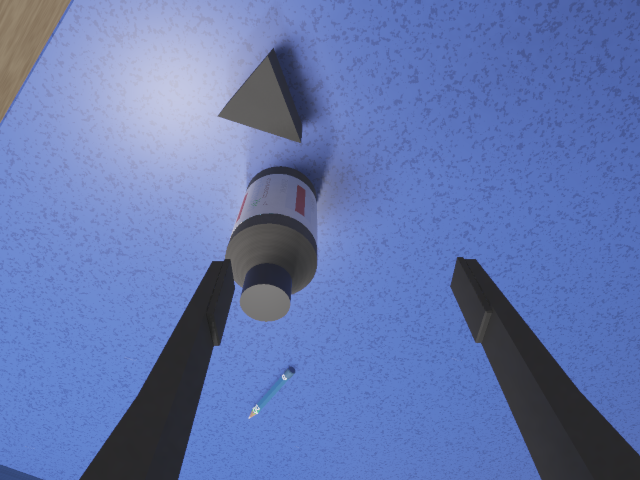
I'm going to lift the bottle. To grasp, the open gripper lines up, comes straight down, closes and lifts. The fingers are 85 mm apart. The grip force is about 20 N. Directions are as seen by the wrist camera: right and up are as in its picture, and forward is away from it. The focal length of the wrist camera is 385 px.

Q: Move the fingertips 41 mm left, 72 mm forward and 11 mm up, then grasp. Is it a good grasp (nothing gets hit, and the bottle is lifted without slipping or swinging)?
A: No.

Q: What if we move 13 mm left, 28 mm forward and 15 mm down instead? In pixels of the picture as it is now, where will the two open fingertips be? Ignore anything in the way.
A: [219, 300] and [404, 298]

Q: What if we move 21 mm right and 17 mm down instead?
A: [288, 318] and [508, 316]

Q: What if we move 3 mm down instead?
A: [233, 281] and [453, 279]

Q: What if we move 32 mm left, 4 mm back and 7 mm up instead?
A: [147, 255] and [372, 253]

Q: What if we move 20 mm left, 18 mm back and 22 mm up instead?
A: [163, 213] and [414, 211]

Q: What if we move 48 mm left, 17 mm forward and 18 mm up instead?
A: [130, 228] and [328, 226]

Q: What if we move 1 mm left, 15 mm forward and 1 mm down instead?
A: [238, 271] and [437, 269]

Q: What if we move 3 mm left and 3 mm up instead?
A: [224, 266] and [444, 264]
